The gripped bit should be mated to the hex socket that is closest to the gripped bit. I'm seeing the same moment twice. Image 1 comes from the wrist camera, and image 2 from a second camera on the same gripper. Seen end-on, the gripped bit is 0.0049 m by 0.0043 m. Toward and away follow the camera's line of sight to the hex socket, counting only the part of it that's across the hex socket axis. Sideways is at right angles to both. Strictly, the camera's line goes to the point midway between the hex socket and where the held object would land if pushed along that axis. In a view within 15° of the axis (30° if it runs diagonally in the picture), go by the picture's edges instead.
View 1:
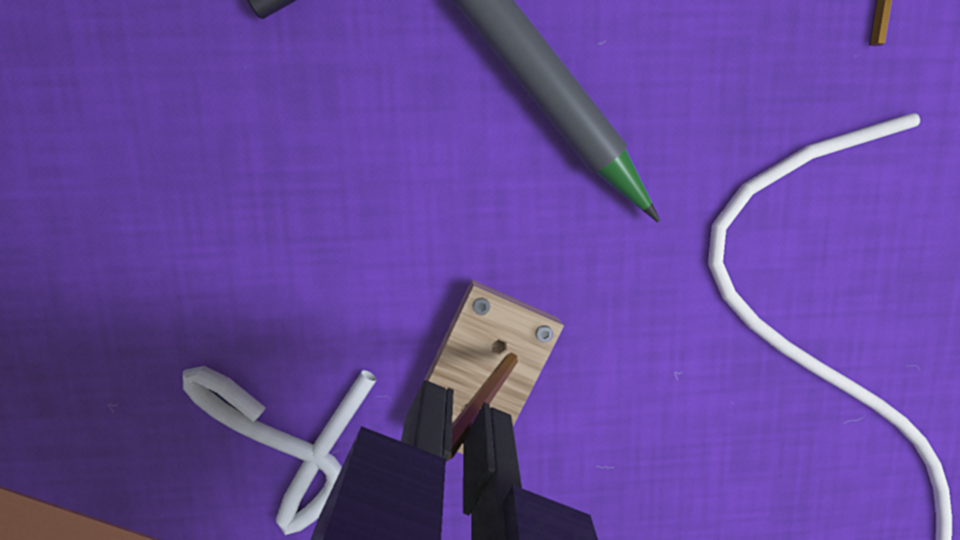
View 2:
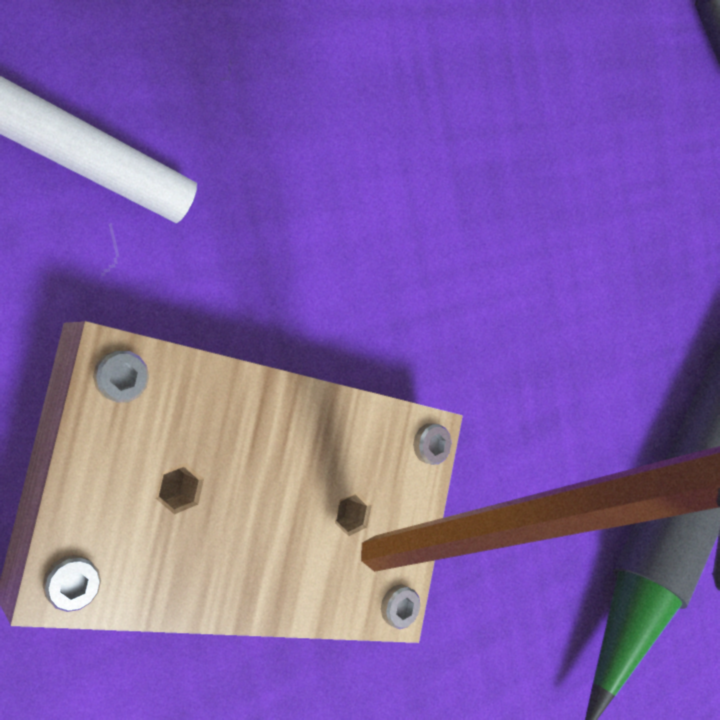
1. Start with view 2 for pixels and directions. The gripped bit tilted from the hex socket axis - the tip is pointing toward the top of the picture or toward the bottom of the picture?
down
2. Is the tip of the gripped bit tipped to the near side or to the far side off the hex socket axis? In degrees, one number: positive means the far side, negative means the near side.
+9
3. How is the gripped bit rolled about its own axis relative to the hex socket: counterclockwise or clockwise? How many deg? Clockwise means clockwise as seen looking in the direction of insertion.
0 degrees
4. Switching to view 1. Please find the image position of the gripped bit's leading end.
(511, 358)
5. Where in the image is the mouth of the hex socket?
(499, 347)
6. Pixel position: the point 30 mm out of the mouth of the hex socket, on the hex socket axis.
(509, 379)
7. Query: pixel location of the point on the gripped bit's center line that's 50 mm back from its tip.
(471, 413)
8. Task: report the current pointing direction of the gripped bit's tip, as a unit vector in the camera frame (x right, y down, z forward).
[0.27, -0.12, 0.96]
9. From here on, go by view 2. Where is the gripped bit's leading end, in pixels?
(373, 553)
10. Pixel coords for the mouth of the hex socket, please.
(353, 513)
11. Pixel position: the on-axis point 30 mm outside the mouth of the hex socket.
(492, 564)
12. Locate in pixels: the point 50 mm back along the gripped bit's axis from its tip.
(668, 487)
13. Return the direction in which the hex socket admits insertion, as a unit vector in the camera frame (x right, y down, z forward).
[-0.54, -0.03, 0.84]
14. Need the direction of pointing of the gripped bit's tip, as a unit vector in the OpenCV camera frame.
[-0.50, 0.31, 0.81]
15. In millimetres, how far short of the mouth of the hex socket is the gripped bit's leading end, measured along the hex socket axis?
7.1 mm
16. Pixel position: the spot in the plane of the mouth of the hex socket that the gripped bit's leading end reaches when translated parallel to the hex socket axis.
(346, 542)
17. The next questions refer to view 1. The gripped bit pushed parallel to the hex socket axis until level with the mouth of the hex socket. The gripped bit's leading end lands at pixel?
(509, 351)
